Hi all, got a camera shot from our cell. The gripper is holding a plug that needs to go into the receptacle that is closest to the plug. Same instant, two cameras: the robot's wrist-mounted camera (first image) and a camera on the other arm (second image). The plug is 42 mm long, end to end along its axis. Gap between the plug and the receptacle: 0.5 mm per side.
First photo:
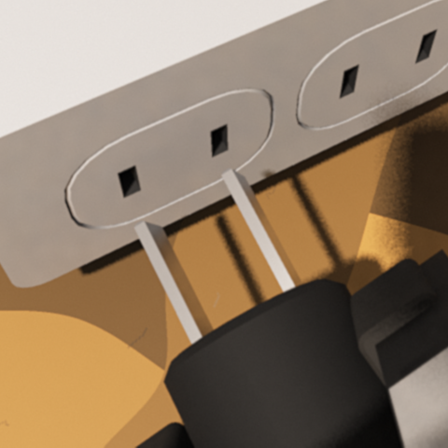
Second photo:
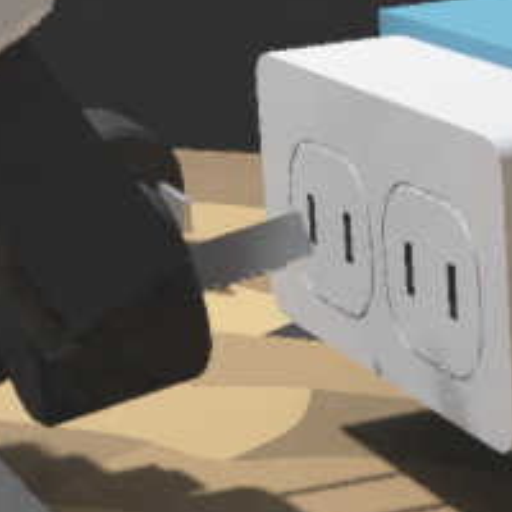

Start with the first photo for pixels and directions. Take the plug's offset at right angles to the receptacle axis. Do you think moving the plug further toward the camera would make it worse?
No
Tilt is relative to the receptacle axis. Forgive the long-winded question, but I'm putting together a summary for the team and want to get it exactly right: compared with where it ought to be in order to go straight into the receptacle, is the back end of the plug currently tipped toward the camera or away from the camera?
Away
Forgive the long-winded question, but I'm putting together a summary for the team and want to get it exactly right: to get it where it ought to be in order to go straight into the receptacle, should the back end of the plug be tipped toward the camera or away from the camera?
Toward
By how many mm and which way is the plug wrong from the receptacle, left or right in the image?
0.7 mm left
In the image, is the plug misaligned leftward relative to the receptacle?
Yes
